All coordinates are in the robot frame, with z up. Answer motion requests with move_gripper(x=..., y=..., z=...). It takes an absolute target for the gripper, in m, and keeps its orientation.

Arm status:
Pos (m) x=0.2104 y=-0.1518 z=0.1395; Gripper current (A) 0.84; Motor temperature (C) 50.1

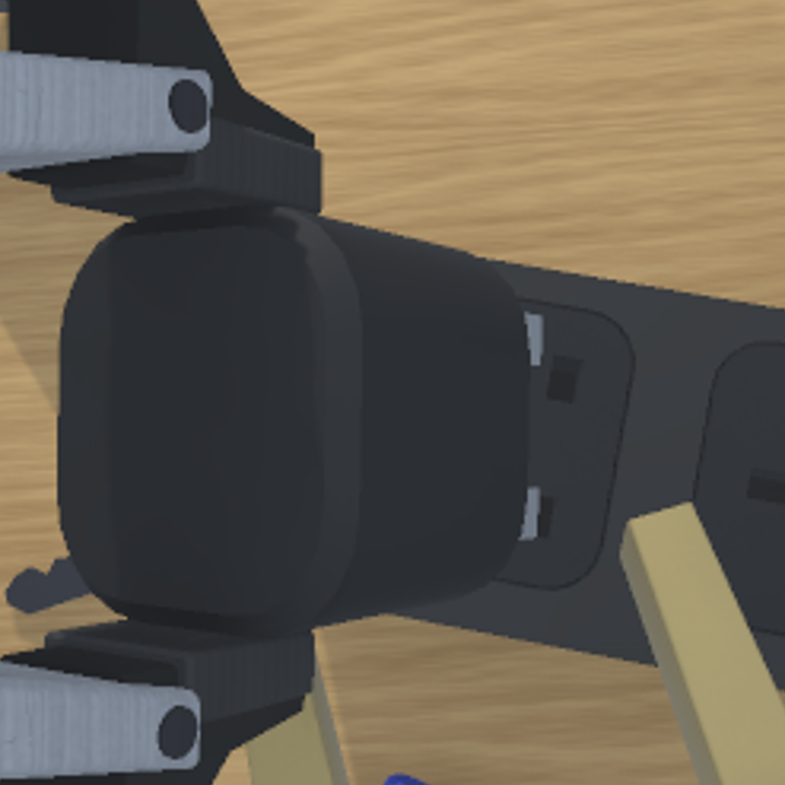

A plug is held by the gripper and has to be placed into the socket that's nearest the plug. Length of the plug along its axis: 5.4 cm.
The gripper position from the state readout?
x=0.2104 y=-0.1518 z=0.1395
